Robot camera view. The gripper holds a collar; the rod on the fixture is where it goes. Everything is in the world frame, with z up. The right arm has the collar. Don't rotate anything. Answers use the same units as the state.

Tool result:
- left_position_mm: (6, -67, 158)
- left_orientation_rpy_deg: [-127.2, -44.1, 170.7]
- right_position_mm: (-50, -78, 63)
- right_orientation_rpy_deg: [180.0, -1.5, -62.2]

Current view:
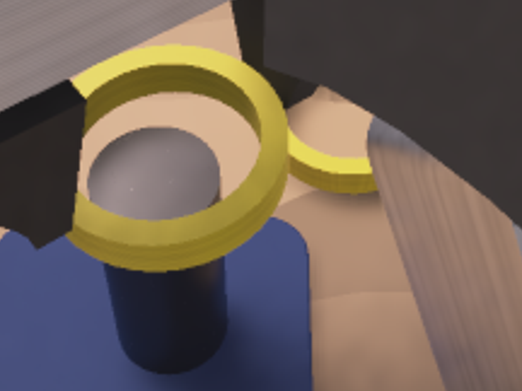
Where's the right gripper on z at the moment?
63 mm

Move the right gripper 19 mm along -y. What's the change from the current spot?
(0, -19, 0)
